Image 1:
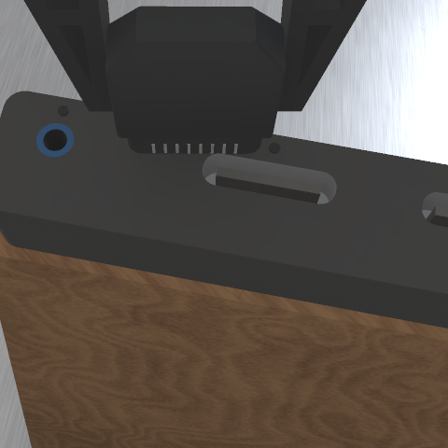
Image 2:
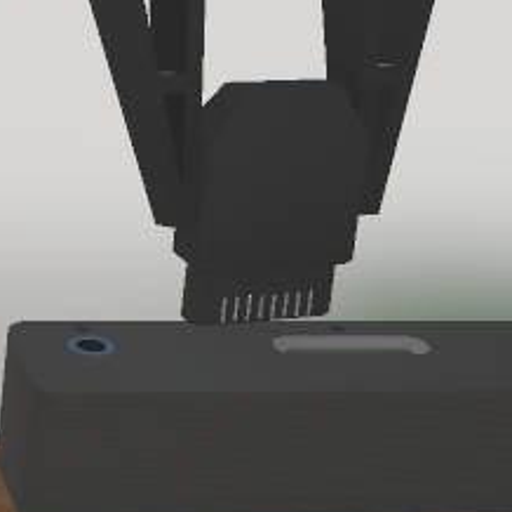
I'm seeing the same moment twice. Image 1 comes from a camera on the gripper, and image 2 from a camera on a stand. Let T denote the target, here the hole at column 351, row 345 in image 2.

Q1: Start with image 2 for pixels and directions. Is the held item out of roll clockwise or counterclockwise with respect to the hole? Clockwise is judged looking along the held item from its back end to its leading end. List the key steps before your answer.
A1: Across its leading end, its midline runs from [183, 319] to [325, 307]
Matched to the hole, that would run from [178, 313] to [331, 313]
So it's rolled about 11° counterclockwise
So: counterclockwise
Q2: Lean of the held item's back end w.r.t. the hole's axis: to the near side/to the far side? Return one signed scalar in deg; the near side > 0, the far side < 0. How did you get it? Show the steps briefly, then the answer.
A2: If it were straight, the held item would be seen about 68° from end-on
It's seen about 69° from end-on
Its back end leans 69 - 68 = 1° to the far side, so its leading end points to the near side
So: -1
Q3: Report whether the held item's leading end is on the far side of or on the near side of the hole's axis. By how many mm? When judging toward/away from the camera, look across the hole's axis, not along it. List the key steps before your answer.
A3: Image 2: leading end at [255, 313], hole at [351, 345]
Image 1: leading end at [194, 139], hole at [269, 178]
Let g be the gap along the axis, d the offset away from image 2's camera, and s the offset to the right in image 2
s ≈ -14.2 mm
In image 2 it looks 2.3 mm out along the axis: 0.92 g + 0.39 d + 0.01 s = 2.3
In image 1 it looks 4.1 mm out along the axis: 0.41 g + 0.86 d - 0.31 s = 4.1
Solving: g = 3.5 mm, d = -2.0 mm
So: near side, 2.0 mm
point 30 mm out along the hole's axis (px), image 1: [286, 93]
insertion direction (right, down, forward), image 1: [0.00, 0.35, 0.94]
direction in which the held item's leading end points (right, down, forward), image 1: [0.00, 0.36, 0.93]
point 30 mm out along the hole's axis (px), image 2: [379, 148]
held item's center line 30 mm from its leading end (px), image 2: [280, 114]
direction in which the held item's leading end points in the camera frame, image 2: [-0.10, 0.96, 0.27]
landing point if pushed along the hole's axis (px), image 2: [252, 336]
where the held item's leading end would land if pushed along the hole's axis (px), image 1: [194, 148]
